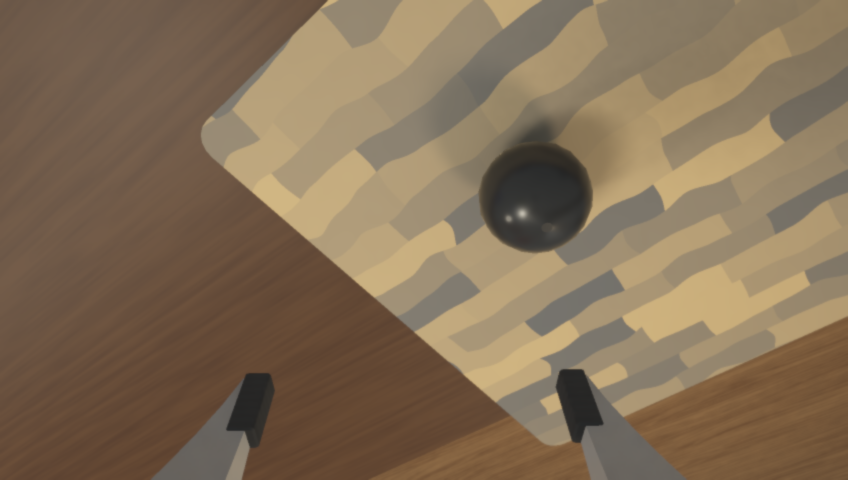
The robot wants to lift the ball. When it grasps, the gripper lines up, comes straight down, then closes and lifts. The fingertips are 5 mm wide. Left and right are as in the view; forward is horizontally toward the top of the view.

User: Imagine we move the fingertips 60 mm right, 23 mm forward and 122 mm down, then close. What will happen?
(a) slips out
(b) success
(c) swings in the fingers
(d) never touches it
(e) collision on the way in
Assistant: d
